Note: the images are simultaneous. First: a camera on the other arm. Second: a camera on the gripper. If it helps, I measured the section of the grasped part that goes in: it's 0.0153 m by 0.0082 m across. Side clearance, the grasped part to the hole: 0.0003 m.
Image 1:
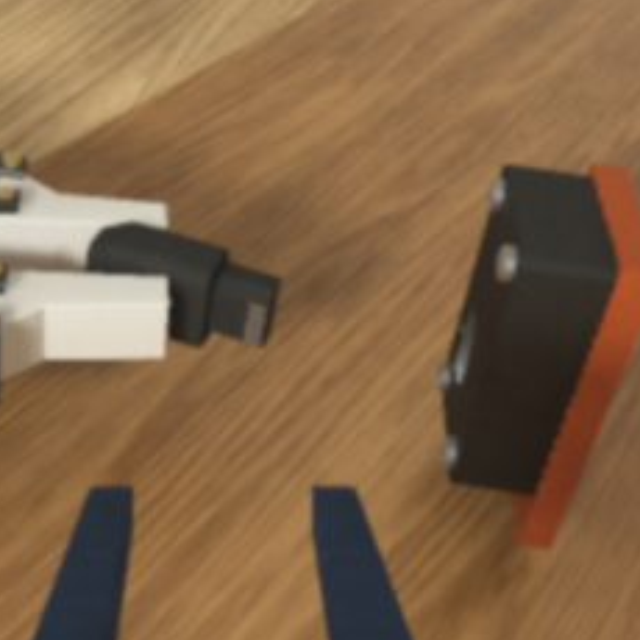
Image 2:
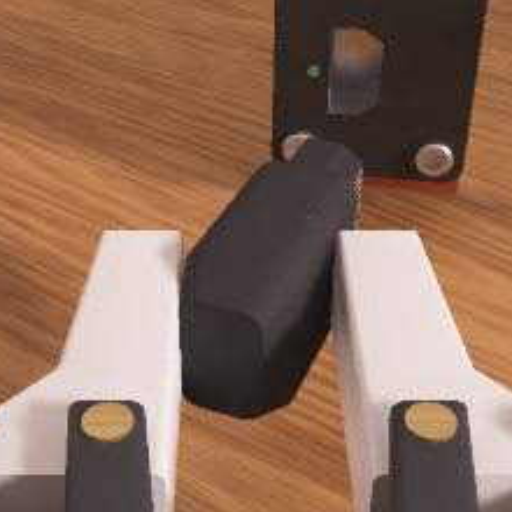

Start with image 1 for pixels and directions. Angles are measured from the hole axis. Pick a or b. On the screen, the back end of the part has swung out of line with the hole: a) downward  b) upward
b
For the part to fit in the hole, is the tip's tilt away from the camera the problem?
No
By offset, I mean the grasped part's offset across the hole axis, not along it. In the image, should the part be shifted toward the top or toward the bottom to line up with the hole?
Toward the bottom
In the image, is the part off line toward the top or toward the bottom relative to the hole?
Toward the top
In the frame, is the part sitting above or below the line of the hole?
Above
